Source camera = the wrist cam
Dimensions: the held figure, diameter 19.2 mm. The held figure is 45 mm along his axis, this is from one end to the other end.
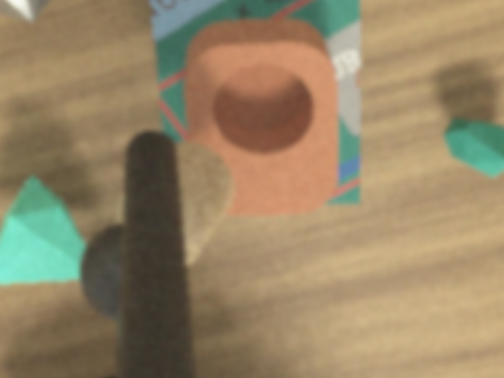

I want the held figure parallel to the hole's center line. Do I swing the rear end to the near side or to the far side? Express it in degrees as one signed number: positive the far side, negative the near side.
+4
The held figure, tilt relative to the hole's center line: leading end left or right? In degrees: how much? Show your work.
Leading end at [194, 180]
30 mm back along its center line: [139, 252]
If it were straight, that would be at [190, 268]
The difference has a component of 51.4 px left
At about 5.24 px/mm, that's 51.4 / 5.24 = 9.8 mm
Its rear end leans asin(9.8 / 30) = 19° that way, so its leading end points right
Answer: right, 19 degrees
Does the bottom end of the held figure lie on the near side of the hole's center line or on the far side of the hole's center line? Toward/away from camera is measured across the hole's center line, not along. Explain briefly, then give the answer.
Leading end at [194, 180], hole at [263, 110]
Gap along the axis ≈ 12.6 mm
Pushed straight in, it lands at [195, 151]
Its miss has a component of 39.9 px to the far side
Scale that way ≈ 3.78 px/mm
Offset = 39.9 / 3.78 = 10.6 mm
Answer: far side
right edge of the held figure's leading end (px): [233, 186]
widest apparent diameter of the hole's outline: 101 px
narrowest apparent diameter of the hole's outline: 90 px
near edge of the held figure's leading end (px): [193, 143]
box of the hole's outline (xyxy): [213, 64, 314, 154]
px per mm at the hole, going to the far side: 3.9
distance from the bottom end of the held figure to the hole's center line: 19.4 mm
